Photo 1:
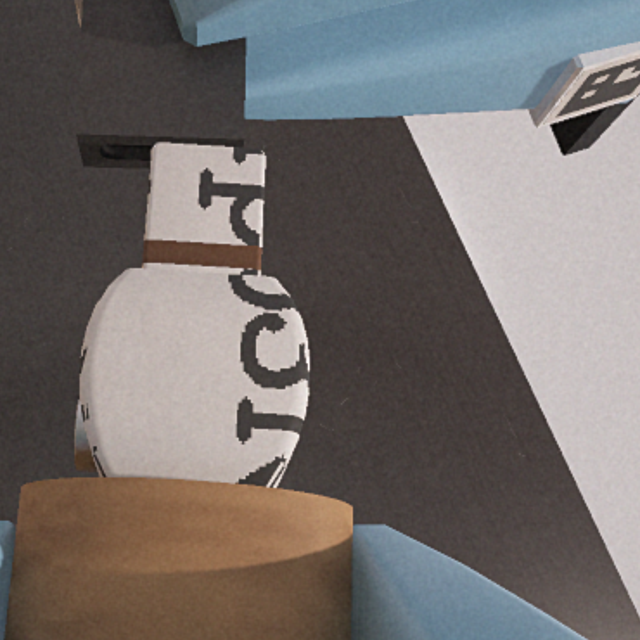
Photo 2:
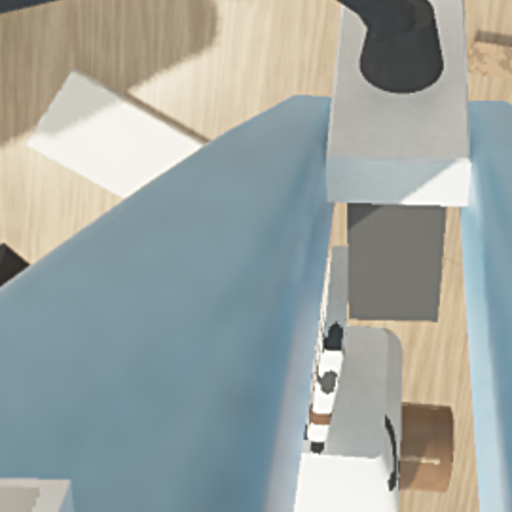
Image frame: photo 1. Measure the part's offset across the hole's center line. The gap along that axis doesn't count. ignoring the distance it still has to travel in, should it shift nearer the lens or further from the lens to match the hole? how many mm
further from the lens, 5.6 mm

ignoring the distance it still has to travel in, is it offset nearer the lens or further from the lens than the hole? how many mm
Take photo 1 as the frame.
nearer the lens, 5.6 mm

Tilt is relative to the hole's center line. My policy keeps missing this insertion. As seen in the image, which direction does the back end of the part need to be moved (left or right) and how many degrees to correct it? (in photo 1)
Right, 2 degrees

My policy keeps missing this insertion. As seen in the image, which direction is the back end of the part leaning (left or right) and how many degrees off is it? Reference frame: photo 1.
Left, 2 degrees

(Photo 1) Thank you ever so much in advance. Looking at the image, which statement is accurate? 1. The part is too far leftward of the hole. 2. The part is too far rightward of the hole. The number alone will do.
2

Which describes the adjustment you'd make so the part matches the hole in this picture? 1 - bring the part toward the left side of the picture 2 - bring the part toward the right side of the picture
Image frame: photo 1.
1

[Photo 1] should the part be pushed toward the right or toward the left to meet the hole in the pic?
toward the left

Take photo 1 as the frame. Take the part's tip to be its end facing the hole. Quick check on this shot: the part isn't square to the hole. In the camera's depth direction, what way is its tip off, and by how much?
Away from the camera, 7°
